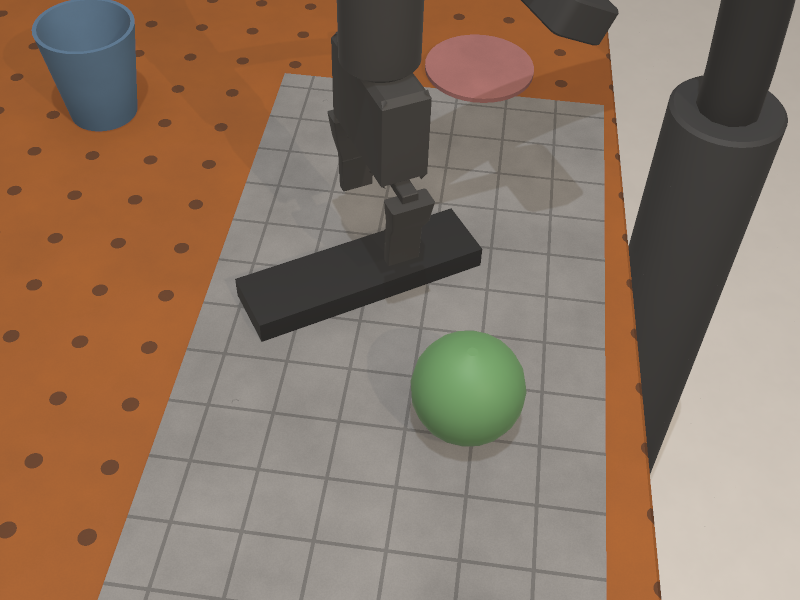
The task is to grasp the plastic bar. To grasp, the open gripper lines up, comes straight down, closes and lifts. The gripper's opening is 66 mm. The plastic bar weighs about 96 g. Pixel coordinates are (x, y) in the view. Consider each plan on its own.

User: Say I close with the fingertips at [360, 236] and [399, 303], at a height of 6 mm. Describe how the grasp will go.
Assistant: It's held firmly, and lifts cleanly.

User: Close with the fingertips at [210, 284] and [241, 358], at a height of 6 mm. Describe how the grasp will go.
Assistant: The fingers miss it, and close on air.

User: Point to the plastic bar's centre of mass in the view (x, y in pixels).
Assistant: [361, 271]

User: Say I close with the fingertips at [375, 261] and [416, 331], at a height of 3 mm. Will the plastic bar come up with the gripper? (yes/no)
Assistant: no

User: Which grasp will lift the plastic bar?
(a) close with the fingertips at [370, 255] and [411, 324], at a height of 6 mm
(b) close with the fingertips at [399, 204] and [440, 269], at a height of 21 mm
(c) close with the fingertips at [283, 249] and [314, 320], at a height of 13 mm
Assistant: (c)
